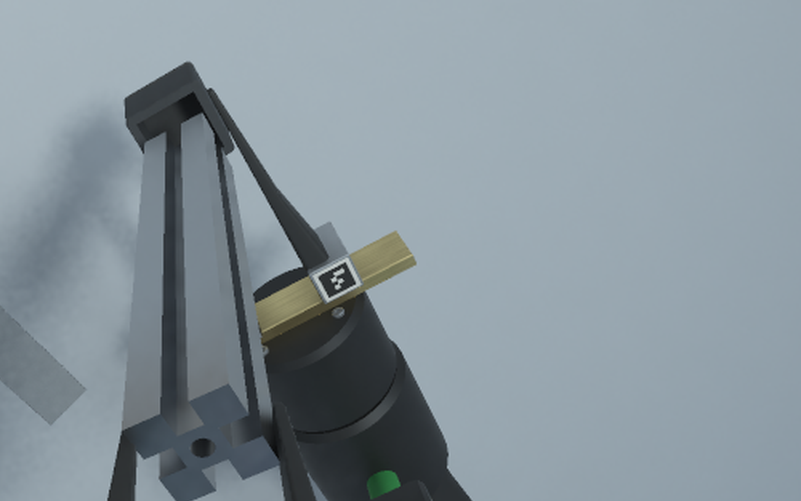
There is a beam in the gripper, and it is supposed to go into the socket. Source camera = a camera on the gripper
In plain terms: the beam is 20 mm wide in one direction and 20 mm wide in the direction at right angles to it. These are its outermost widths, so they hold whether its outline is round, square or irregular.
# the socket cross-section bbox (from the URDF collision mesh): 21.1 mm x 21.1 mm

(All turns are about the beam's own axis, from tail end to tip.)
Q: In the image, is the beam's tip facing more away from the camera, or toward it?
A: away

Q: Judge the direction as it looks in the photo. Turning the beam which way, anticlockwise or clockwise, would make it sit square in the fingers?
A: clockwise

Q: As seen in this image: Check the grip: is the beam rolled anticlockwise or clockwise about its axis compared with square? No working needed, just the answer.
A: anticlockwise
